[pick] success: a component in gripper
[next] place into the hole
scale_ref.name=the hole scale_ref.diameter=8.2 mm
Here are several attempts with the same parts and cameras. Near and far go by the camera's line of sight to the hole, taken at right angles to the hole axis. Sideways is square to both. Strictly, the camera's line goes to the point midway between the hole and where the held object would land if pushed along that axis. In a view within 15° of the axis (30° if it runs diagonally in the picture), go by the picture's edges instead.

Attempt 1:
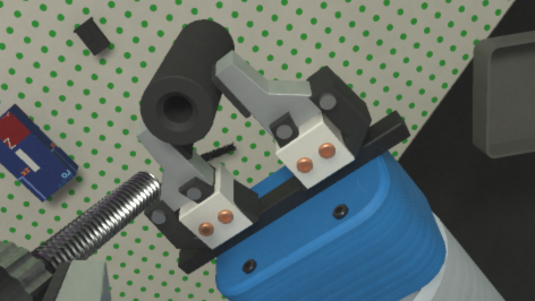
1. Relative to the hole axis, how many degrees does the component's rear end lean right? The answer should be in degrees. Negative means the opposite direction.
-19

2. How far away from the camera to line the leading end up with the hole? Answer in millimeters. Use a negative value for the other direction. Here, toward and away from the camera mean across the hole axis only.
-5.5

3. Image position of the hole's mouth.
(176, 112)

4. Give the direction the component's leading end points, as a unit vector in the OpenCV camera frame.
[0.42, -0.44, 0.79]

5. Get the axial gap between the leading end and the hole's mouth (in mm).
30.6 mm

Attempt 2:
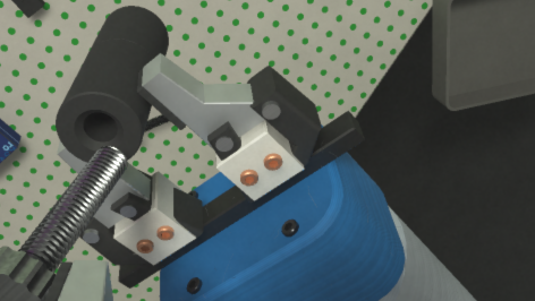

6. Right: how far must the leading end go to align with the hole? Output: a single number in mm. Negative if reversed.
-5.1

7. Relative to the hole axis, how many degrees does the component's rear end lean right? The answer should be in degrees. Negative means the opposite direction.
-12

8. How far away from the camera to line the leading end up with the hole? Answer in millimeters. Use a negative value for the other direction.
-2.2

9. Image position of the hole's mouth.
(98, 131)

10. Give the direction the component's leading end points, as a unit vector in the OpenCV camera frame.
[0.24, -0.59, 0.77]

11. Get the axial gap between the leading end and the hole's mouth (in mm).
5.8 mm

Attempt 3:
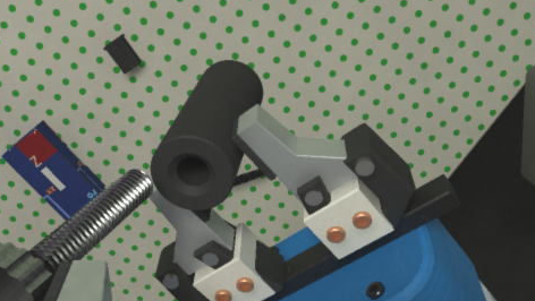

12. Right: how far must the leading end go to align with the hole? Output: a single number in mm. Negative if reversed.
9.9

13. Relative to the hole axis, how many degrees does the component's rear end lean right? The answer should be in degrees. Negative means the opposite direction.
-12

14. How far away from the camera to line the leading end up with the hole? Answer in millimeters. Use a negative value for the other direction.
-5.5

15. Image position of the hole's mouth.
(191, 175)

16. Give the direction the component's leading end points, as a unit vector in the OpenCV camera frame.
[0.38, -0.45, 0.80]

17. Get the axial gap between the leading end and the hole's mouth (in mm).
5.2 mm

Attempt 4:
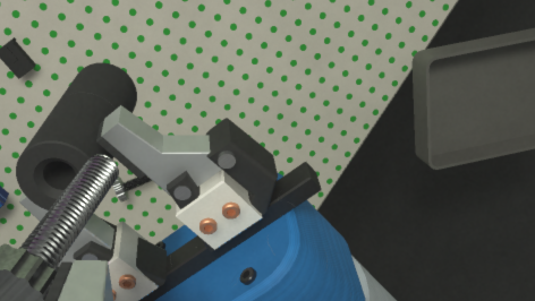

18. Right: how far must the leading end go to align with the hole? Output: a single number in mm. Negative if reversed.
-8.4

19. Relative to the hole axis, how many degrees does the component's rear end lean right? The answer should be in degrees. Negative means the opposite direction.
-7

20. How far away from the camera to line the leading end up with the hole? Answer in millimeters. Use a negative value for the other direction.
10.1

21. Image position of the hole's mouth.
(57, 179)

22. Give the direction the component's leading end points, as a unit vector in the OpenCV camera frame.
[0.19, -0.54, 0.82]

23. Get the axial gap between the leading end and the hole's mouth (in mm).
2.5 mm

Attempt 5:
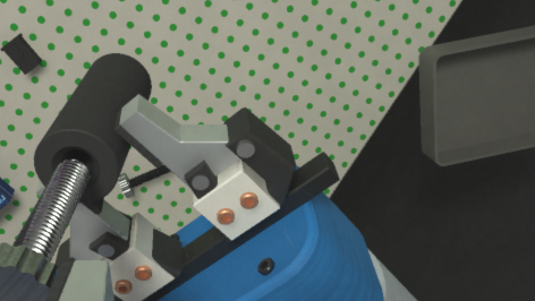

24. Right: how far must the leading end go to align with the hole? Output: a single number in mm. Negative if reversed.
0.0

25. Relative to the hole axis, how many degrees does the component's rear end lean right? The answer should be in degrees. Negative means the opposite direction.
0

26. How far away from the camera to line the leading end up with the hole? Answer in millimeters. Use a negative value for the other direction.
0.0

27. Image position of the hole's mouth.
(76, 167)

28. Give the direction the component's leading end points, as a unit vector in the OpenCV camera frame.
[0.02, -0.51, 0.86]

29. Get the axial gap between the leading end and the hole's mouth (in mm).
2.3 mm

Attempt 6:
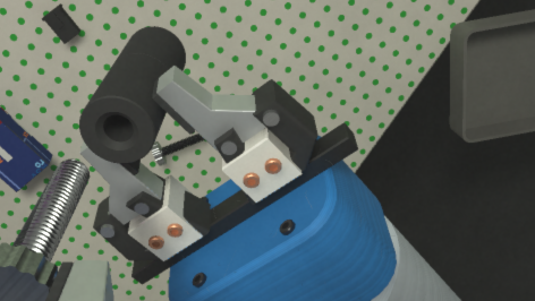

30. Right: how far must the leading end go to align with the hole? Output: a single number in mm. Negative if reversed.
4.4

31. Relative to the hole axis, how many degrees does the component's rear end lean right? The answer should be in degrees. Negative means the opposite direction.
1

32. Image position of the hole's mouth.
(116, 131)

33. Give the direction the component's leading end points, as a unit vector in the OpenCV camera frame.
[0.02, -0.51, 0.86]

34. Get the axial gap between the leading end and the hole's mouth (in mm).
21.4 mm

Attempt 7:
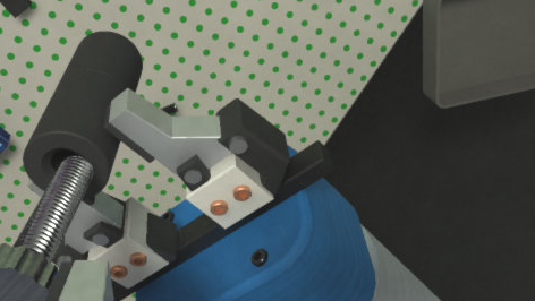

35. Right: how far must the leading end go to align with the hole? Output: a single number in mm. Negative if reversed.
-2.6

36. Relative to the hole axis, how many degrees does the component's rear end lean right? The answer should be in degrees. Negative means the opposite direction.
-4

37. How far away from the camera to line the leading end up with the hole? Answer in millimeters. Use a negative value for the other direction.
1.3

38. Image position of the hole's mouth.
(66, 168)

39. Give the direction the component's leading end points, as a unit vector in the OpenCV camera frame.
[0.04, -0.53, 0.85]

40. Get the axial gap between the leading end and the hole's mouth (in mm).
0.6 mm
